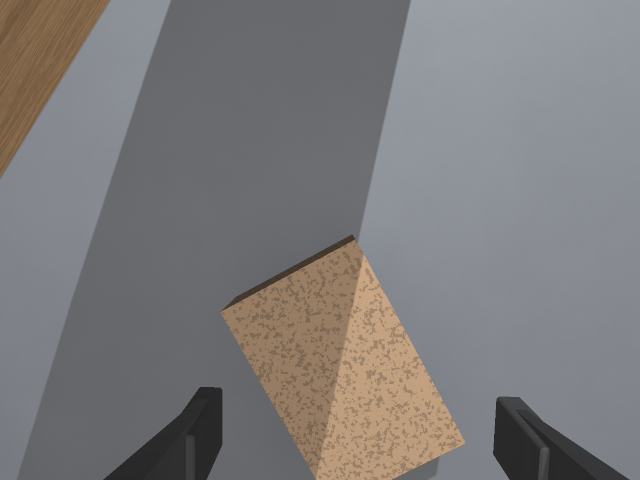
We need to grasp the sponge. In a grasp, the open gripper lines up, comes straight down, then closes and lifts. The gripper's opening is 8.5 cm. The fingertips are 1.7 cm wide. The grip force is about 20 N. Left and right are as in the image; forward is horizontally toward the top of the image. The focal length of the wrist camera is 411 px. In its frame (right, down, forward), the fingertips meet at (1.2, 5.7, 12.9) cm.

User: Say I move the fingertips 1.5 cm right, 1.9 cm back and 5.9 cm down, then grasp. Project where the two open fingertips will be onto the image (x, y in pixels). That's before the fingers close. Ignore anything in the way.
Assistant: (290, 391) and (475, 397)

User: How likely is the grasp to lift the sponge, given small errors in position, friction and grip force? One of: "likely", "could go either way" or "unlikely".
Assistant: unlikely

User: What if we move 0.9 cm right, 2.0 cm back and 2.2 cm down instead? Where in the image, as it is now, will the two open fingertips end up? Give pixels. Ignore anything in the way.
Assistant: (263, 438) and (492, 446)
